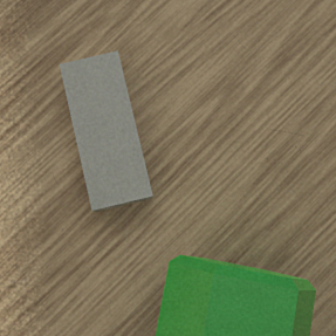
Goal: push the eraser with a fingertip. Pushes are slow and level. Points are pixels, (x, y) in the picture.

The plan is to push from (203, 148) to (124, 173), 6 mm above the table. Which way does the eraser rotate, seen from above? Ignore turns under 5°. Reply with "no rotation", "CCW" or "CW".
CW
